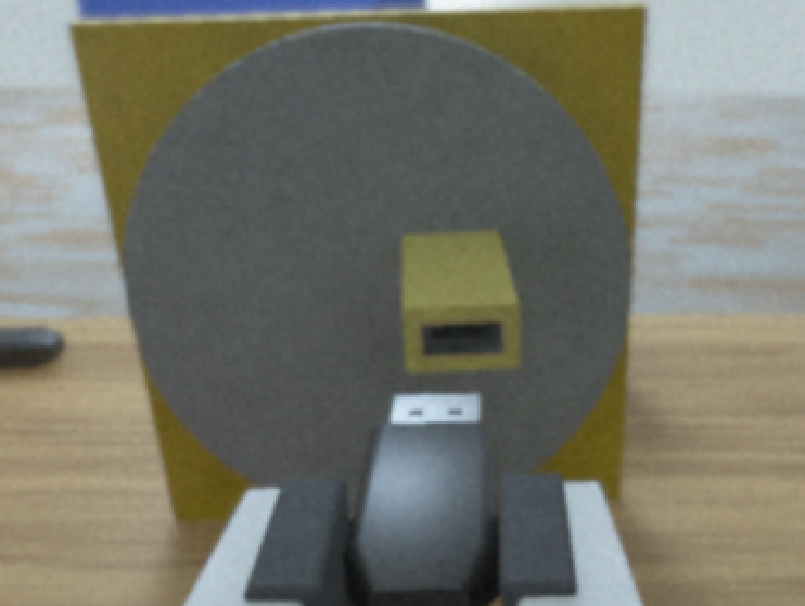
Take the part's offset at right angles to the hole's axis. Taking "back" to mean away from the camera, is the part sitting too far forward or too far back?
too far back
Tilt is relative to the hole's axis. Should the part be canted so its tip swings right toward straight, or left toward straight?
Left
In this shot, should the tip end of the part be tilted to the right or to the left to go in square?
It should be tilted to the left.
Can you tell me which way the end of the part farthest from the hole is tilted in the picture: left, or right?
Left
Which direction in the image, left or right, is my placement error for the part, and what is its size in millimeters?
Left, 4.6 mm
